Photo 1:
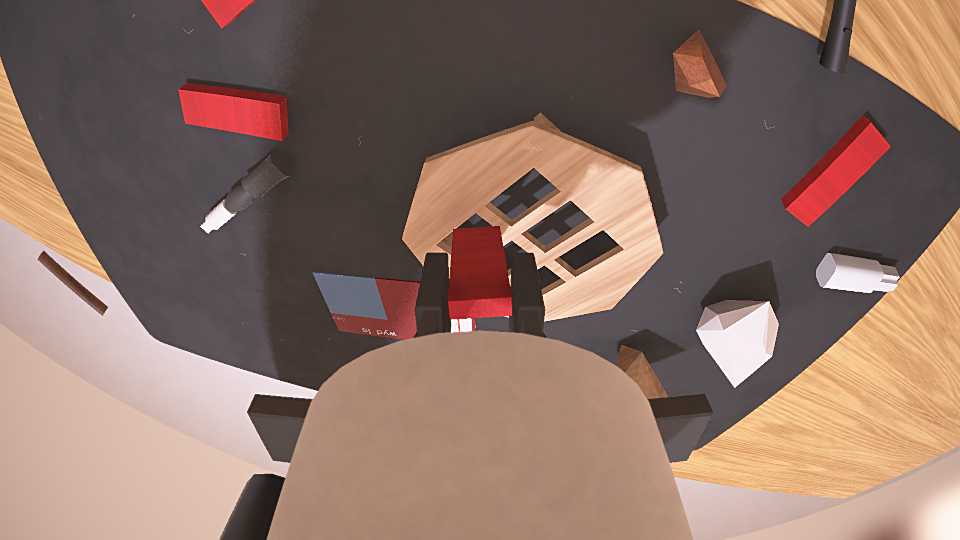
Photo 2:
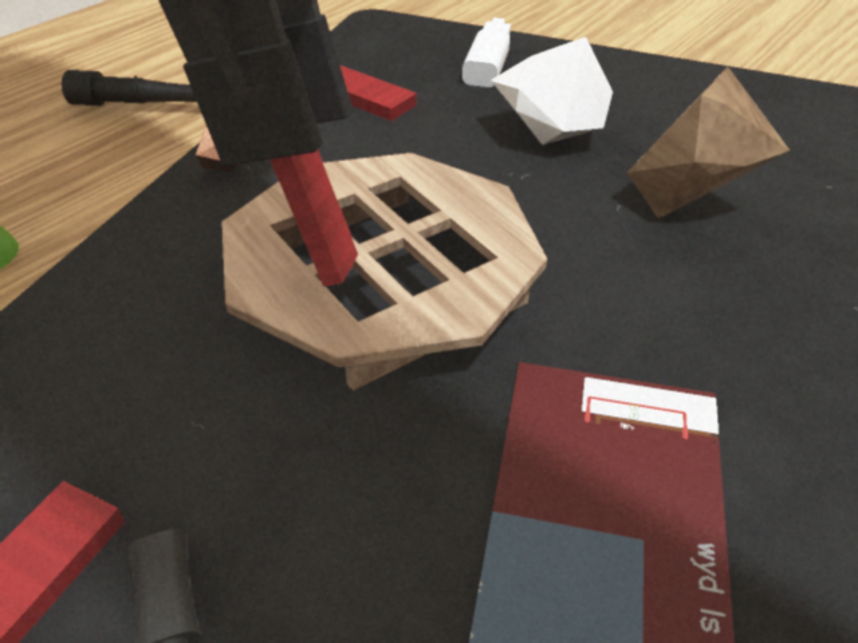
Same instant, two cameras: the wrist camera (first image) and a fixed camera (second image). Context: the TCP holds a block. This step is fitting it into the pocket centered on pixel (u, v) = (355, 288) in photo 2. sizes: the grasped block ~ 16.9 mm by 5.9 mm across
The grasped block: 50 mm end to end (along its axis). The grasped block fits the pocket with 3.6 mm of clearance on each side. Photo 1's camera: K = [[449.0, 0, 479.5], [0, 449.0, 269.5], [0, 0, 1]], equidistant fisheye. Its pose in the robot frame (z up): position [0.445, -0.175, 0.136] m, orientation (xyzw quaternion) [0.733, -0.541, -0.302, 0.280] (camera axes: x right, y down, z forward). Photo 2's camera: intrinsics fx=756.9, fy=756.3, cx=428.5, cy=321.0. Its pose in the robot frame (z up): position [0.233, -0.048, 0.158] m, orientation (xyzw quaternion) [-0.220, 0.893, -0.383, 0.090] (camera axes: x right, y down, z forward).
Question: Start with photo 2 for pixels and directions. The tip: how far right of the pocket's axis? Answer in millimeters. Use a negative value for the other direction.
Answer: -3.5
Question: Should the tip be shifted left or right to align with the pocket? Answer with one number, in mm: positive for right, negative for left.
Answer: 3.5
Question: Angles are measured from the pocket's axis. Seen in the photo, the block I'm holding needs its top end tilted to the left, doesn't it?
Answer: No
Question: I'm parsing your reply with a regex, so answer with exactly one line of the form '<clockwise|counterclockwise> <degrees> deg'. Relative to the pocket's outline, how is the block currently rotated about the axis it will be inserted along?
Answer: clockwise 44 deg
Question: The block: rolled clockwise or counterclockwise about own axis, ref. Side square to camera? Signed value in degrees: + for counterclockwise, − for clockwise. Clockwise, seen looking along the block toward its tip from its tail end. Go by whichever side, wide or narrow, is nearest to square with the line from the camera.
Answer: -26
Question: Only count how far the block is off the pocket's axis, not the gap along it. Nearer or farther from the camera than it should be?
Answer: farther
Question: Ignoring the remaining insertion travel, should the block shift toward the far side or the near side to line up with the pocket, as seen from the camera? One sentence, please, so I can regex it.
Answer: It should shift toward the near side.
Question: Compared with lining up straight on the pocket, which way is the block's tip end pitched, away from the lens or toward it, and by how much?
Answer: Toward the lens, 17°
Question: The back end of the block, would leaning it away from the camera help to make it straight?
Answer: No
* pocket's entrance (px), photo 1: (468, 239)
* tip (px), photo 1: (477, 234)
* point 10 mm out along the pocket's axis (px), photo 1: (463, 258)
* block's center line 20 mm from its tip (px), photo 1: (478, 259)
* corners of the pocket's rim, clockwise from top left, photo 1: (435, 244), (475, 213), (502, 233), (461, 262)
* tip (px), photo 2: (341, 270)
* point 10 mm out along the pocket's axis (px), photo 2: (353, 261)
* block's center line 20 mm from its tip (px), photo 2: (315, 206)
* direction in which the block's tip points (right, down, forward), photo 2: [0.30, 0.83, 0.47]
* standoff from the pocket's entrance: 2.6 mm
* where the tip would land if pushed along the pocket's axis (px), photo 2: (342, 277)
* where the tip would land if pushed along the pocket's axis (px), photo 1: (478, 229)
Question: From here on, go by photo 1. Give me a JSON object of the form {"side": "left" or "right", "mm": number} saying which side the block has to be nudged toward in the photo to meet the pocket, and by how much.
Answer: {"side": "left", "mm": 2.9}
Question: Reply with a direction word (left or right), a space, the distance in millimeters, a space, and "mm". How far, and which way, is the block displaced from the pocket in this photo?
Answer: right 2.9 mm
